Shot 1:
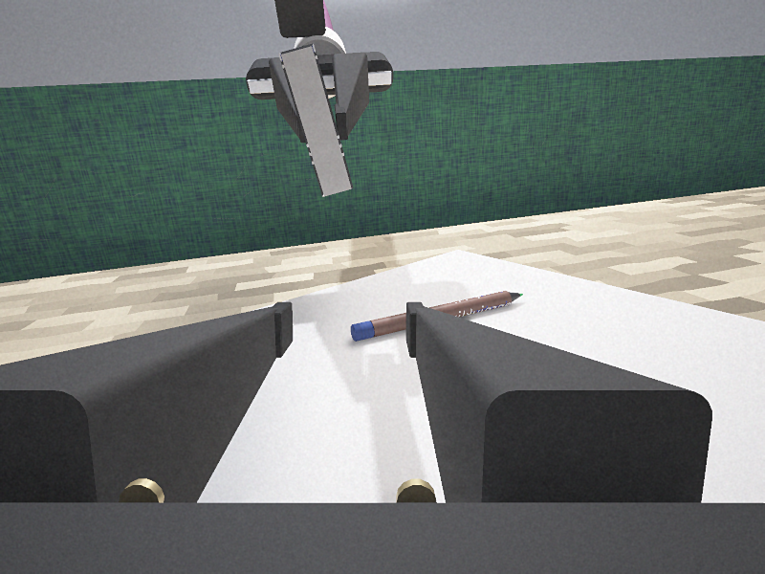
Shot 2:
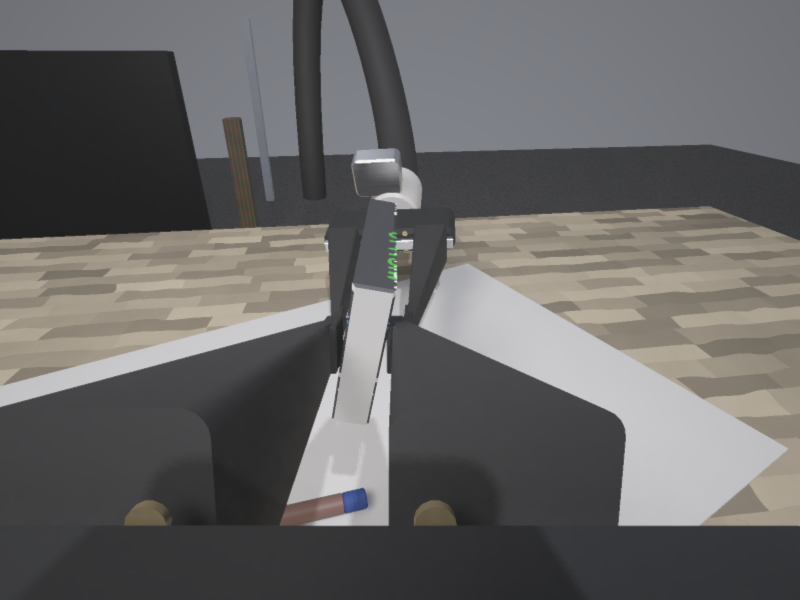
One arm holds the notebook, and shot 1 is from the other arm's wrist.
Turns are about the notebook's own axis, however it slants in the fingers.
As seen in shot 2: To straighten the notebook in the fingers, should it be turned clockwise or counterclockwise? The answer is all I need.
Counterclockwise

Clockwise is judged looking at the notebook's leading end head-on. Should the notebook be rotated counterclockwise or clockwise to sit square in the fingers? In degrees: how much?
Clockwise, 11°

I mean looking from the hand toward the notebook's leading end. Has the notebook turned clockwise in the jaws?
Yes

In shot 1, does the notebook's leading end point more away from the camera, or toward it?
Toward

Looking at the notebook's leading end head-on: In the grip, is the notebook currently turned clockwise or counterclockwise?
Counterclockwise

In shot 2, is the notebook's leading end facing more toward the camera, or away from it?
Away
